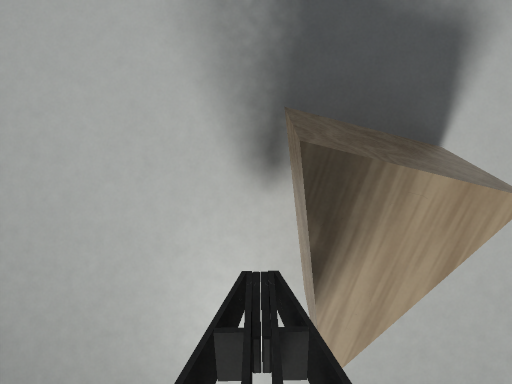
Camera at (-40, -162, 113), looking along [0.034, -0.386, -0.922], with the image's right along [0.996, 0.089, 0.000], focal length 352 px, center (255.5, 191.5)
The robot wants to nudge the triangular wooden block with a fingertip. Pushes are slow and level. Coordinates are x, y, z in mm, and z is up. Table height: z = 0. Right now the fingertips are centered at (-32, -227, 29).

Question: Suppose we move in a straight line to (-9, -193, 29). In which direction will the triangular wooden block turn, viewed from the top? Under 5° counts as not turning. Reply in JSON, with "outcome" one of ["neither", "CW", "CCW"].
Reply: {"outcome": "CW"}
